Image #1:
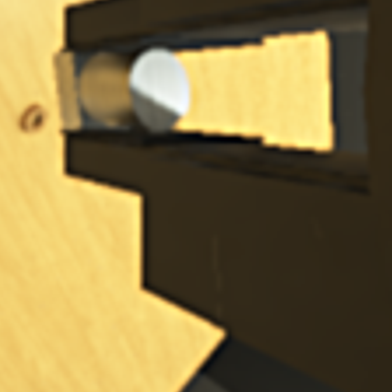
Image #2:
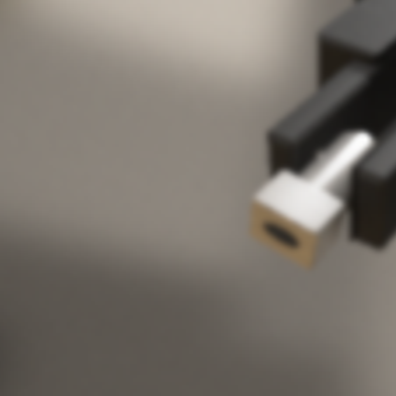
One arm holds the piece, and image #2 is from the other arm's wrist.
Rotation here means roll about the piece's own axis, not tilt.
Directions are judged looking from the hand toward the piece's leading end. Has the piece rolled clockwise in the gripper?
no
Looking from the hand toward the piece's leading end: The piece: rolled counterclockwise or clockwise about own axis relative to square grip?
counterclockwise
